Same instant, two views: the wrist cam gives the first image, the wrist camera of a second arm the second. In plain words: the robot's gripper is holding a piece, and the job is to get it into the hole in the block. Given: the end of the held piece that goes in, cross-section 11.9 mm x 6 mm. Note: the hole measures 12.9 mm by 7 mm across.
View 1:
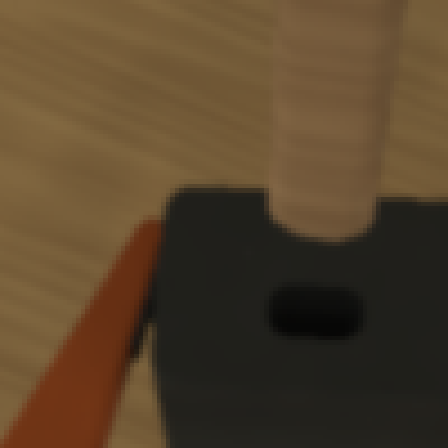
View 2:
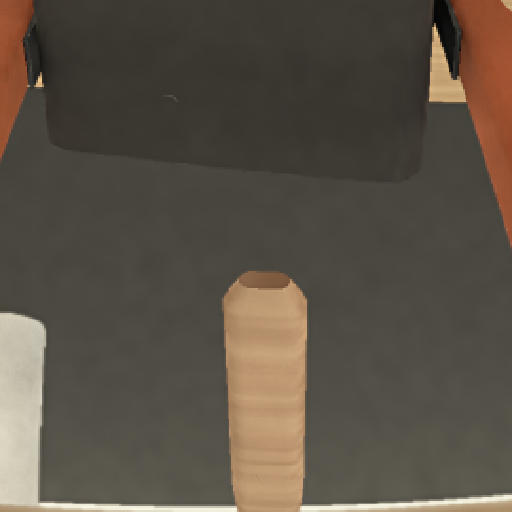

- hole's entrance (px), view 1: (315, 312)
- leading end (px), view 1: (319, 223)
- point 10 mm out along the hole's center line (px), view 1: (317, 283)
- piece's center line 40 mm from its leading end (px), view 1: (338, 30)
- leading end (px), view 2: (264, 280)
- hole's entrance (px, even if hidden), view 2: (257, 129)
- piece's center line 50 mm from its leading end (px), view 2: (268, 495)
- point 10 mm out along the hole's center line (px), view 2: (258, 196)
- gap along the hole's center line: 25 mm
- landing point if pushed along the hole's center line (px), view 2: (262, 124)
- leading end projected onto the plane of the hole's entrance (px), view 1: (313, 301)
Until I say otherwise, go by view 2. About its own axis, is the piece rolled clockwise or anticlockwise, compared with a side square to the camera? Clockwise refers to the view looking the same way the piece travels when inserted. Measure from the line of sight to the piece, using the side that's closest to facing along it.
anticlockwise
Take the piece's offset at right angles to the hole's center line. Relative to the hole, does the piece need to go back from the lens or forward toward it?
Forward toward the lens, 1 mm.
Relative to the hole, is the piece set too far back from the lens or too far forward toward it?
Too far back from the lens, 1 mm.
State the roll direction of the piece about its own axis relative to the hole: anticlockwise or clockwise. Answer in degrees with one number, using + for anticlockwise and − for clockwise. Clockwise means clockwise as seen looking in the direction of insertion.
-6.5
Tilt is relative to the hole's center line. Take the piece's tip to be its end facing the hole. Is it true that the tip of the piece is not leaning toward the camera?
No
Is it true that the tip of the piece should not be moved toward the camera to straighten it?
Yes
